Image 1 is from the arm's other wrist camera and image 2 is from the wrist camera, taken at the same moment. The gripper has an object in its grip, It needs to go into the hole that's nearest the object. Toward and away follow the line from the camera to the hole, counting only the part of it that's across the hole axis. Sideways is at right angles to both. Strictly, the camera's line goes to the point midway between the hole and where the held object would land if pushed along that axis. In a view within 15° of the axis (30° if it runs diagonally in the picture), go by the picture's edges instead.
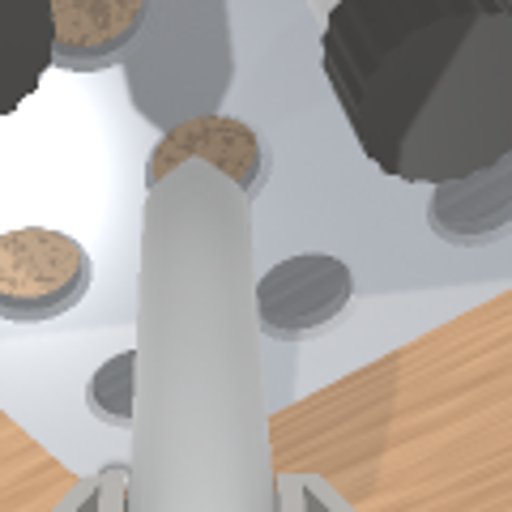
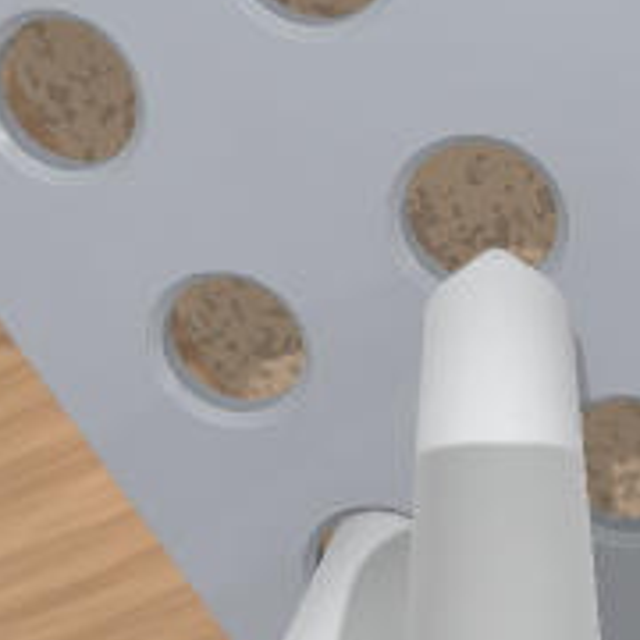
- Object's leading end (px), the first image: [195, 167]
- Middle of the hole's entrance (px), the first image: [208, 168]
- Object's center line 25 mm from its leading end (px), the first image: [196, 266]
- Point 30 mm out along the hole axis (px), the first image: [254, 306]
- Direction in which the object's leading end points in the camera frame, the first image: [0.04, -0.58, 0.82]
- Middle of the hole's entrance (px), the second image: [476, 224]
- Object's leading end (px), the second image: [495, 263]
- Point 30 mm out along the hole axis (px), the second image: [414, 353]
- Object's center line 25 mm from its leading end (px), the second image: [498, 404]
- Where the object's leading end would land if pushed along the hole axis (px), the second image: [501, 251]
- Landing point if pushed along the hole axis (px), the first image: [191, 155]

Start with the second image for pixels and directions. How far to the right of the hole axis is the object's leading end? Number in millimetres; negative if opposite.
3.4

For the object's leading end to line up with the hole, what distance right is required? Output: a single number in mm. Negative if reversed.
-3.4

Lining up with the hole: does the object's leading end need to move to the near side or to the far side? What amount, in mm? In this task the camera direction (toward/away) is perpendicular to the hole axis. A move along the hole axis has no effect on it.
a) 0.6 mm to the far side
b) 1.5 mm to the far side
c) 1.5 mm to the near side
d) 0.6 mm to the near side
c

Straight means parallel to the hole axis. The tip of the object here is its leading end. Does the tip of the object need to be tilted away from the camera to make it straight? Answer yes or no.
yes

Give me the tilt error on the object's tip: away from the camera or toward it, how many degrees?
Toward the camera, 2°
